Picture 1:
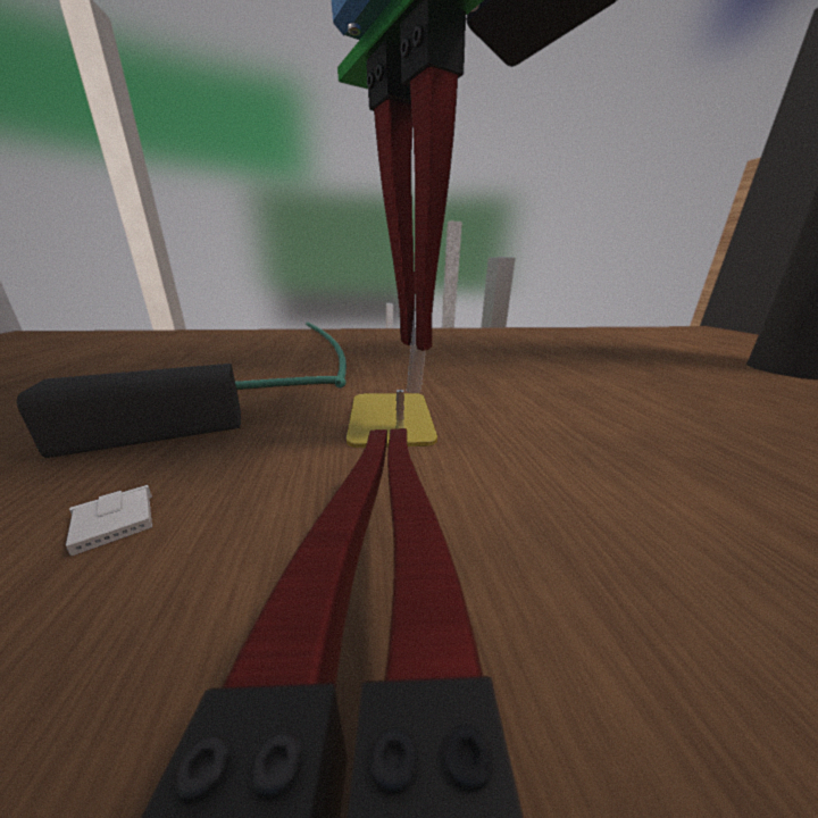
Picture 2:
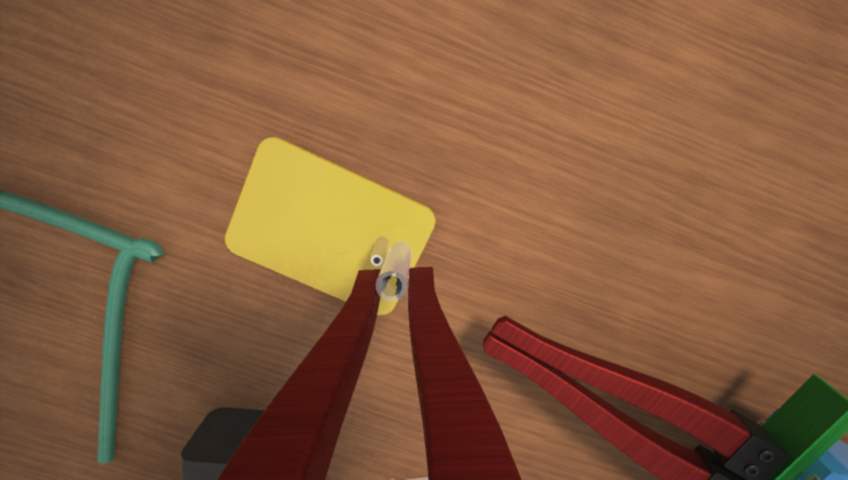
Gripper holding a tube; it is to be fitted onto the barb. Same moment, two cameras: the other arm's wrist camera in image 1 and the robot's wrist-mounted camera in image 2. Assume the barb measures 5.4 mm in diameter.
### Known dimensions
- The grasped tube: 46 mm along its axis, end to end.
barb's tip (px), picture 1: (400, 390)
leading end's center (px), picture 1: (413, 391)
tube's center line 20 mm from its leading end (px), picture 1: (417, 356)
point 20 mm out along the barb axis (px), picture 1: (400, 357)
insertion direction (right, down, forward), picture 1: [-0.02, 0.92, 0.39]
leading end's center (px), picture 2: (400, 252)
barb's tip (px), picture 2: (376, 260)
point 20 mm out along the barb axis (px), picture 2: (371, 279)
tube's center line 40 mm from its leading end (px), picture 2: (392, 280)
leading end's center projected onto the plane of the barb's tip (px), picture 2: (400, 250)
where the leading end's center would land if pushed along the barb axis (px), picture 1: (413, 394)
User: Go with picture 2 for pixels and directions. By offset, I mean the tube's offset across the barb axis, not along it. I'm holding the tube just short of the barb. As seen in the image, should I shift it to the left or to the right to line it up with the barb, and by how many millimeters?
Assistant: To the left, 7.9 mm
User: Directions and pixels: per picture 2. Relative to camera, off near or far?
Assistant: Near
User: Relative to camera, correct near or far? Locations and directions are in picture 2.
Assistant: Far
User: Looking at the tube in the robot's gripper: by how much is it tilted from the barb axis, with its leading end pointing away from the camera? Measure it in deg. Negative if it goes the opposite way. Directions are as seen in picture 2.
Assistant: 5
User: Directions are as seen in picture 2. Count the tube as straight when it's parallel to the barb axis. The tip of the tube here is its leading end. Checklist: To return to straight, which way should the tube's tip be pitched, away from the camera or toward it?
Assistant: The tip should be pitched 5° toward the camera.
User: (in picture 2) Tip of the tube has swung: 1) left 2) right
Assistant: 2
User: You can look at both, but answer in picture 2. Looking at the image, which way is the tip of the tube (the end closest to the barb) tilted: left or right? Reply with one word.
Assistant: right
